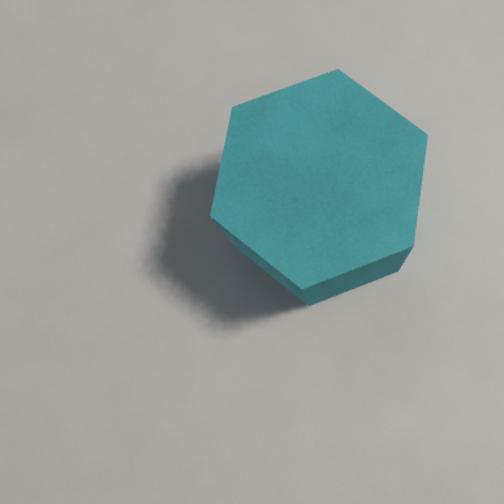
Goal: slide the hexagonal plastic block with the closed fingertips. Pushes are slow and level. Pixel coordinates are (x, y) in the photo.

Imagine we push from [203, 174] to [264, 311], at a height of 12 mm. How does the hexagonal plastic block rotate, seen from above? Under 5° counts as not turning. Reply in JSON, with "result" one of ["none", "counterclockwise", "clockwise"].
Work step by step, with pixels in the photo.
In the photo, it goes mostly down.
The center of mass is at [322, 196]. Projected to the push's height, it's at [323, 203].
The push's line passes left of the center of mass.
Pushing down, left of the center of mass, turns it counterclockwise.
Answer: {"result": "counterclockwise"}
